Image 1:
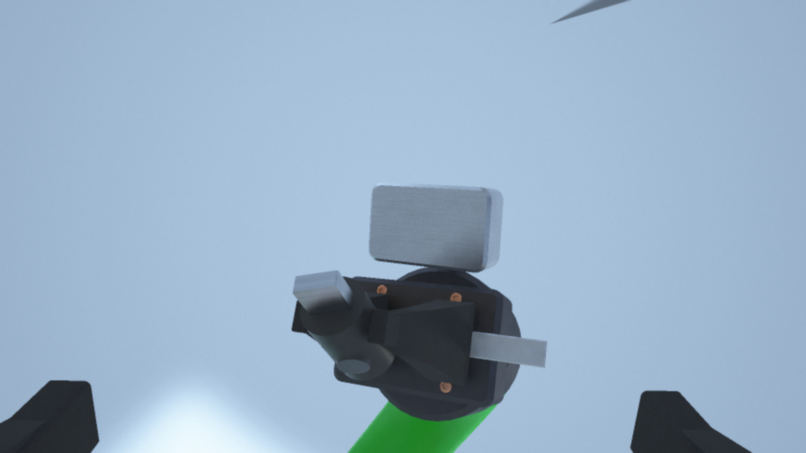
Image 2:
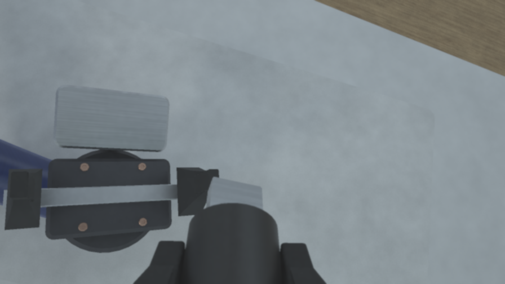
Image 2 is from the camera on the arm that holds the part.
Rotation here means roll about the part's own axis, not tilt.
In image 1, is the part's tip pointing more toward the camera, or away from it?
toward
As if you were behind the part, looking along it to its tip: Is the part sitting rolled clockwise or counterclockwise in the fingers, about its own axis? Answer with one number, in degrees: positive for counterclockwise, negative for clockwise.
-15
